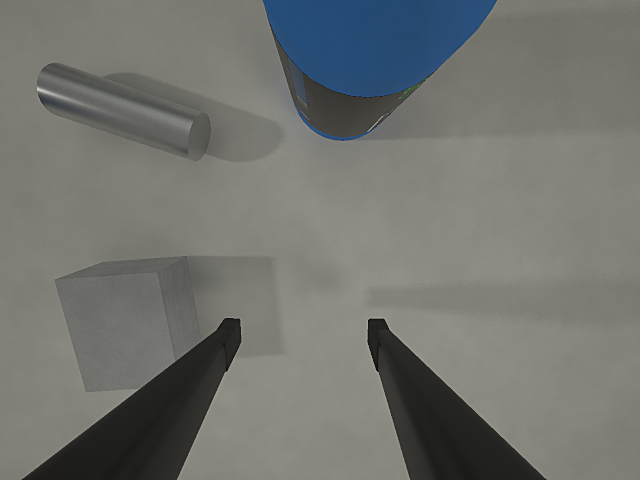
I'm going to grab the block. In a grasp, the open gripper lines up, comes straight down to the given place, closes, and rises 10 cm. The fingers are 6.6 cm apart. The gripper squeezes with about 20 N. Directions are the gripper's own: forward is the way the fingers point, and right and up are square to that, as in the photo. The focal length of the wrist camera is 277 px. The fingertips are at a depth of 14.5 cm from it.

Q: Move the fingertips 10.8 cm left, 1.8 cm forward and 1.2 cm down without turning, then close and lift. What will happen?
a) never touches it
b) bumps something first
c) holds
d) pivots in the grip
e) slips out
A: c

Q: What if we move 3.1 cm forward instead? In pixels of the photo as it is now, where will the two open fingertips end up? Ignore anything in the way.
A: (254, 305) and (359, 305)

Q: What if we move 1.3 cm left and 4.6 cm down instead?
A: (222, 406) and (340, 406)
